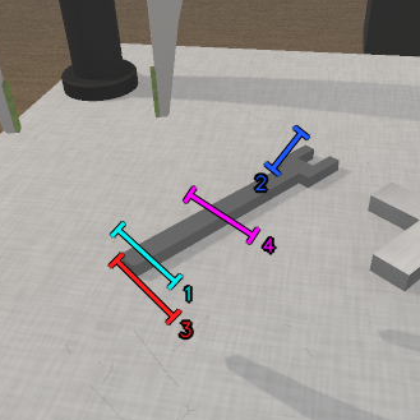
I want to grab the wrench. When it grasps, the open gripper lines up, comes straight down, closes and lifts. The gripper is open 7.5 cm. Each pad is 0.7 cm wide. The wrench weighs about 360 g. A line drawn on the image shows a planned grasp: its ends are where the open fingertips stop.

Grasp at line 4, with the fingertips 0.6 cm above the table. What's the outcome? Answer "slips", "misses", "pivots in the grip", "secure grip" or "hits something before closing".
secure grip
